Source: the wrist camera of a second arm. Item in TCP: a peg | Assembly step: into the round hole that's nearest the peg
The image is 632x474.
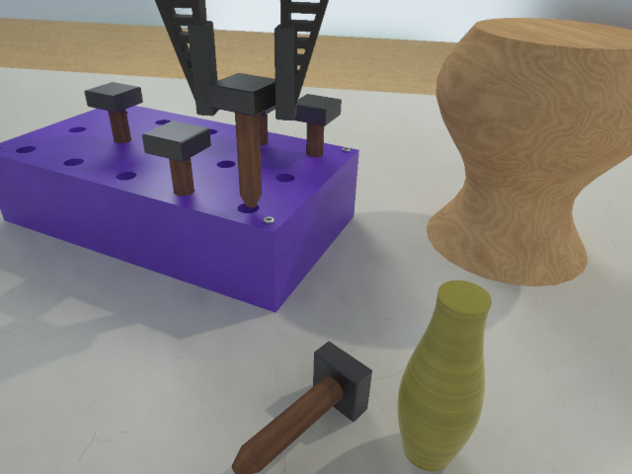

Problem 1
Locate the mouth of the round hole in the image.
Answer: (248, 208)

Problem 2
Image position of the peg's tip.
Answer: (251, 205)

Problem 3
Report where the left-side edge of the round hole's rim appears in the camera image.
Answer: (237, 208)

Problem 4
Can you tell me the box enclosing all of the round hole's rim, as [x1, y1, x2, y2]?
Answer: [237, 202, 259, 213]

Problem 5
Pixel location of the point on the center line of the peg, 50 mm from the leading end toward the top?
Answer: (245, 83)

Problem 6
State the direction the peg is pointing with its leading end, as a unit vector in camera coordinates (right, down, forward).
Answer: [-0.03, 0.84, 0.54]

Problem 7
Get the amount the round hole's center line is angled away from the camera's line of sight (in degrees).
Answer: 61 degrees

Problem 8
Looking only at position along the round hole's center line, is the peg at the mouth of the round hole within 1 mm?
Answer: No

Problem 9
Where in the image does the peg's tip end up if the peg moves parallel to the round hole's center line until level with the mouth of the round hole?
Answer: (251, 210)

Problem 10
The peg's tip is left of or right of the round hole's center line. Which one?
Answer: Right

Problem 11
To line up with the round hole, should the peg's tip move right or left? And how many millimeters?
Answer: Left, 1.3 mm

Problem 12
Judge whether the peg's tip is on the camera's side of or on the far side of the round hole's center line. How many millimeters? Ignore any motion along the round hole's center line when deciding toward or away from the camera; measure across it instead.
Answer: Camera's side, 2.5 mm

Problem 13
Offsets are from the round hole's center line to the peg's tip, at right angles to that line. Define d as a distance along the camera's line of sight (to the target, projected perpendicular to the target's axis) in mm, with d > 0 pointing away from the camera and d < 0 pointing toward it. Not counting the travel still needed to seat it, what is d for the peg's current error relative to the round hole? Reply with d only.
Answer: -2.5
